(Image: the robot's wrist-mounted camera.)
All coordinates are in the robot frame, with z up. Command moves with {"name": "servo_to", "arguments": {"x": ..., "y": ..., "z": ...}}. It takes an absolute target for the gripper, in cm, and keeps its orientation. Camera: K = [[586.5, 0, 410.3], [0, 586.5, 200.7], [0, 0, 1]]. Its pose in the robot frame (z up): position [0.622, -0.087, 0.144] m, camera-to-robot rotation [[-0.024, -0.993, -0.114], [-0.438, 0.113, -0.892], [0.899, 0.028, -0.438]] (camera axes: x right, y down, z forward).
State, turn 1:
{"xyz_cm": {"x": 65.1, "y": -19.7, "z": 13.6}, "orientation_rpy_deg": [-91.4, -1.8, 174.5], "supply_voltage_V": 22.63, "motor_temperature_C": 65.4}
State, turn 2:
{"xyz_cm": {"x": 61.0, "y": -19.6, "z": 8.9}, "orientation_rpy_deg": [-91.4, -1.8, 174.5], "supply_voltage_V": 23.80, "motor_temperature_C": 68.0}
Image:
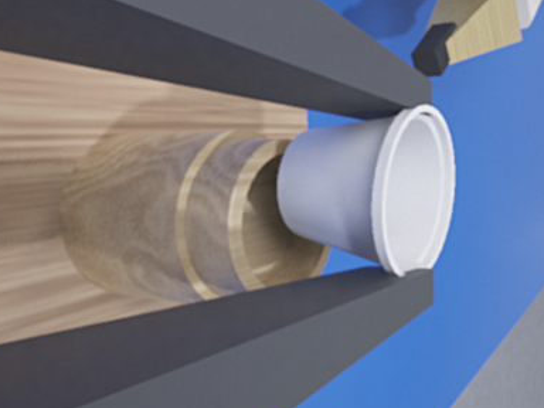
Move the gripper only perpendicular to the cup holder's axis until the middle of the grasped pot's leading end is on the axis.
{"name": "servo_to", "arguments": {"x": 60.2, "y": -19.1, "z": 8.9}}

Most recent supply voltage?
23.80 V

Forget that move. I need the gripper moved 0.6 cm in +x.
{"name": "servo_to", "arguments": {"x": 61.6, "y": -19.6, "z": 8.9}}
